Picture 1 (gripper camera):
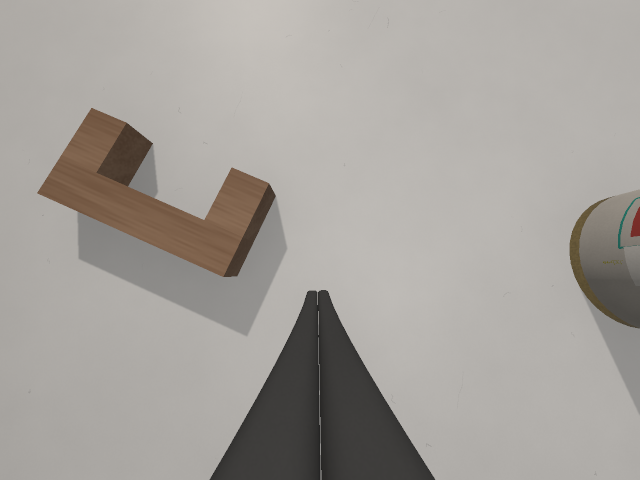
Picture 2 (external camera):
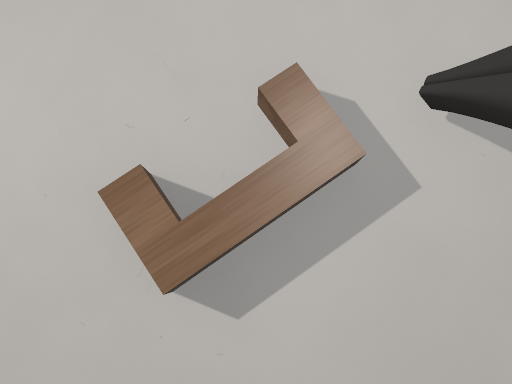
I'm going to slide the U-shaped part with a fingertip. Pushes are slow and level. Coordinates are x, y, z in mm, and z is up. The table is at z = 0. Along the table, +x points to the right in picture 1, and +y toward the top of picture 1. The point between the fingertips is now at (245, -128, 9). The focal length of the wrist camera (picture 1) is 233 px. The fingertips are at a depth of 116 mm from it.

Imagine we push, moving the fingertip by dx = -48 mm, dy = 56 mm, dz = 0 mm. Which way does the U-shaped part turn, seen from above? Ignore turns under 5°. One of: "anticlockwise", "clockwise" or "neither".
anticlockwise

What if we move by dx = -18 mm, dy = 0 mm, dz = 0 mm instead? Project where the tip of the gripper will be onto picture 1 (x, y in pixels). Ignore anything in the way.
(281, 299)
